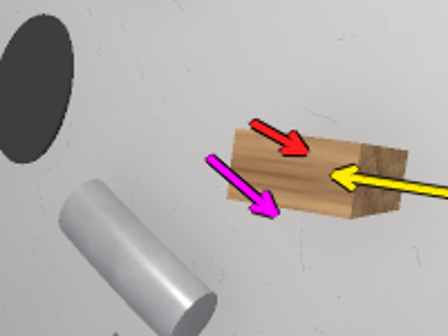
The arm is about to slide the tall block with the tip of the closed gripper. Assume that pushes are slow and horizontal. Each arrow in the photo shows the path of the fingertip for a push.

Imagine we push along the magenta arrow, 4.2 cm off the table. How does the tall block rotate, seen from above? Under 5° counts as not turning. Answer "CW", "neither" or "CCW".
CCW
